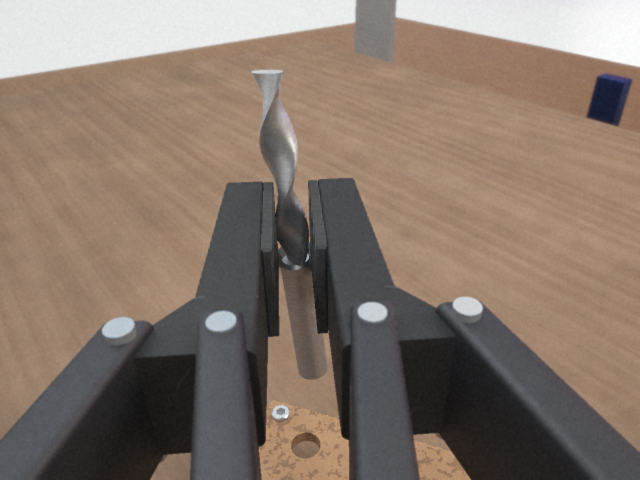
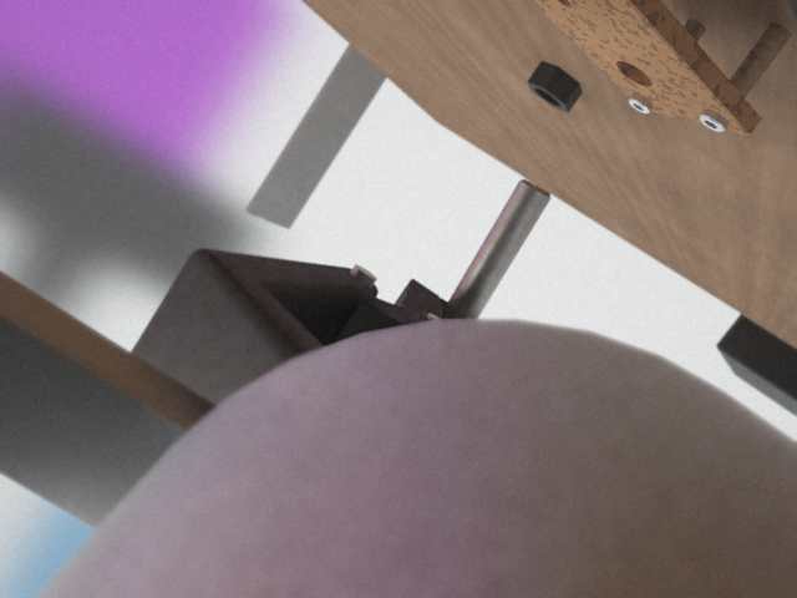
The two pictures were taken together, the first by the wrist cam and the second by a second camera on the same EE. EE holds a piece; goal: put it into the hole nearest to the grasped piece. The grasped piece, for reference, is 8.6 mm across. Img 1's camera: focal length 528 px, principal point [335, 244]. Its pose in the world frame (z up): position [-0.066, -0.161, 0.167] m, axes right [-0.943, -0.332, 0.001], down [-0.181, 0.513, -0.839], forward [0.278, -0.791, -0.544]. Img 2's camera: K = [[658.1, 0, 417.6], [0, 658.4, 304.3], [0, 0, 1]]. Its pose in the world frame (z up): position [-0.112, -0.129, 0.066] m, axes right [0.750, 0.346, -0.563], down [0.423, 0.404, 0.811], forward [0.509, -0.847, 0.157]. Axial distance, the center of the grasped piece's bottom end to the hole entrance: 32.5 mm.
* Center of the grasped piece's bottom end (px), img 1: [313, 371]
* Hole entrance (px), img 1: [305, 445]
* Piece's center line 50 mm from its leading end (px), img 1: [289, 216]
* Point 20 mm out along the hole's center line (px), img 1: [303, 403]
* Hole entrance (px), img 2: [634, 74]
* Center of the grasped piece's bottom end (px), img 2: [537, 186]
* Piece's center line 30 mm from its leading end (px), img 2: [472, 293]
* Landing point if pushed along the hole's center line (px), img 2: [621, 66]
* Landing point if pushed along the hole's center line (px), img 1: [315, 442]
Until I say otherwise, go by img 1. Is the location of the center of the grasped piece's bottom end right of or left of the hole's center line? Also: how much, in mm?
Right, 3.2 mm
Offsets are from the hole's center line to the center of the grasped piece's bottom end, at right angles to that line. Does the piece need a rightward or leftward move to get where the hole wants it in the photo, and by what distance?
Leftward, 3.2 mm
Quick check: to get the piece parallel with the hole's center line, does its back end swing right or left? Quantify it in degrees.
Right, 5.3°
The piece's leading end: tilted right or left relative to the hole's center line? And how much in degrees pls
Right, 5.3°
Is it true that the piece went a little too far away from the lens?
Yes
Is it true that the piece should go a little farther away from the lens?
No
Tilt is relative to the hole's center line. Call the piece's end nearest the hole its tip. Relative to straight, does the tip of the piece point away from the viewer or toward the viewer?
toward
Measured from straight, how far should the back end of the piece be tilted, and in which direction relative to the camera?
5.0°, toward the camera
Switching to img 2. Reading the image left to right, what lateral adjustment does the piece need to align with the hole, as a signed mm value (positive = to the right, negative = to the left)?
+3.3 mm
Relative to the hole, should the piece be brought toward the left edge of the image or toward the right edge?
It should be brought toward the right edge.
